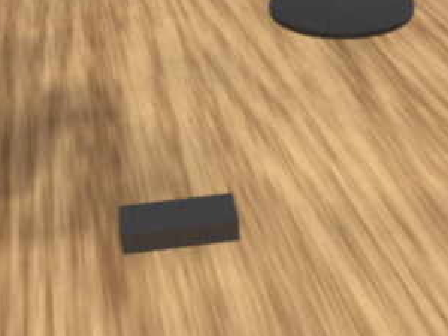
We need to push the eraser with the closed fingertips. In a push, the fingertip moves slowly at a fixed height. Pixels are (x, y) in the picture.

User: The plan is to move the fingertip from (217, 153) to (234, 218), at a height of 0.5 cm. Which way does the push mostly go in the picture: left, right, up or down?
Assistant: down

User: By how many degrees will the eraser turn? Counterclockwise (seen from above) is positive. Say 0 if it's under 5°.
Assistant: -41
